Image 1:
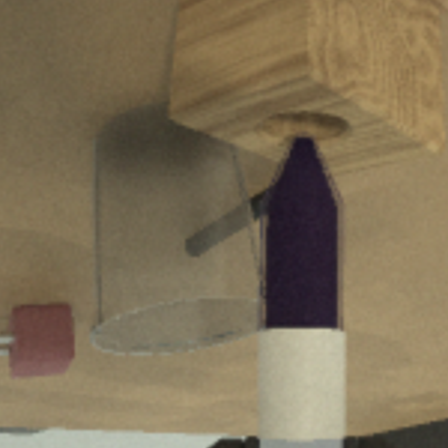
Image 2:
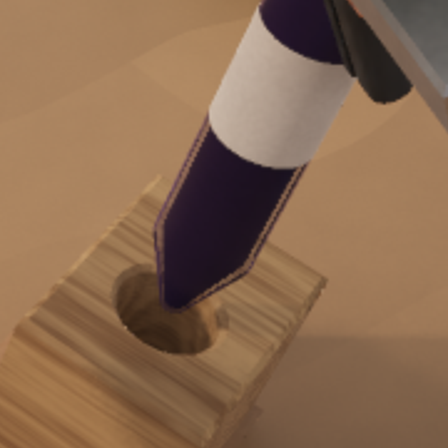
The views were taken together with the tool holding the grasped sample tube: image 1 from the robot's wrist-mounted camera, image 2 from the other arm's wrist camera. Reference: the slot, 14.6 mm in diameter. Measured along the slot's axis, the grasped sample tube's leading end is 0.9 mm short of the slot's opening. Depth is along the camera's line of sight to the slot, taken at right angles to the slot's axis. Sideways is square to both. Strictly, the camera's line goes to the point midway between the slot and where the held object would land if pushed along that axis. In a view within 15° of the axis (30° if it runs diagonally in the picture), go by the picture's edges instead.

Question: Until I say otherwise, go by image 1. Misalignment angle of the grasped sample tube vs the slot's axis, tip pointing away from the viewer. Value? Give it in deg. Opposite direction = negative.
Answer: 0.0
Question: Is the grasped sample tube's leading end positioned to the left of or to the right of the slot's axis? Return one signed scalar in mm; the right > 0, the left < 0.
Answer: 0.0
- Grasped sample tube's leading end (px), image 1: (304,135)
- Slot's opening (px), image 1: (304,130)
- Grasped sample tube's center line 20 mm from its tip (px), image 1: (302,251)
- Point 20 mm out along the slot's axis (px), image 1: (302,246)
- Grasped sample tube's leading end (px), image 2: (172,304)
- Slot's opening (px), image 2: (170,308)
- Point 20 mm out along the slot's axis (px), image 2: (222,206)
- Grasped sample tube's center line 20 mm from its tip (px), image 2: (225,202)
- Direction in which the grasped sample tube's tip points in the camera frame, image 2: [-0.17, 0.70, 0.69]
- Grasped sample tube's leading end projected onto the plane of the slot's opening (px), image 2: (170,308)
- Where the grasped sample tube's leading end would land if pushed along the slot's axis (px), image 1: (304,130)
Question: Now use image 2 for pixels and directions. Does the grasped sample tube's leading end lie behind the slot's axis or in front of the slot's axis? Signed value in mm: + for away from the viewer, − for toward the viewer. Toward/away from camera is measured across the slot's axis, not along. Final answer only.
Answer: 0.0
